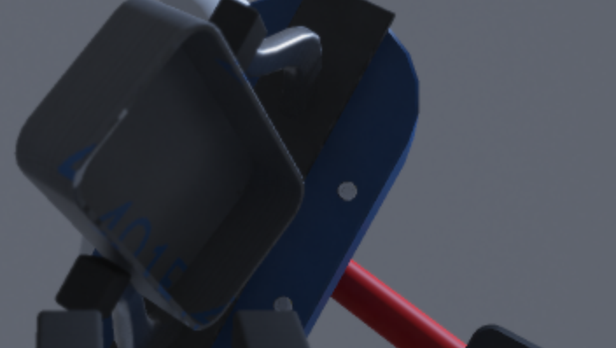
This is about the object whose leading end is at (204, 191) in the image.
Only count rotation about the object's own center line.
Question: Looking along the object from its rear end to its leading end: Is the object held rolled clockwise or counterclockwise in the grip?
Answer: counterclockwise
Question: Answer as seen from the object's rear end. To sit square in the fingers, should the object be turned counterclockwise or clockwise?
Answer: clockwise
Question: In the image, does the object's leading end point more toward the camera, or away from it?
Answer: toward
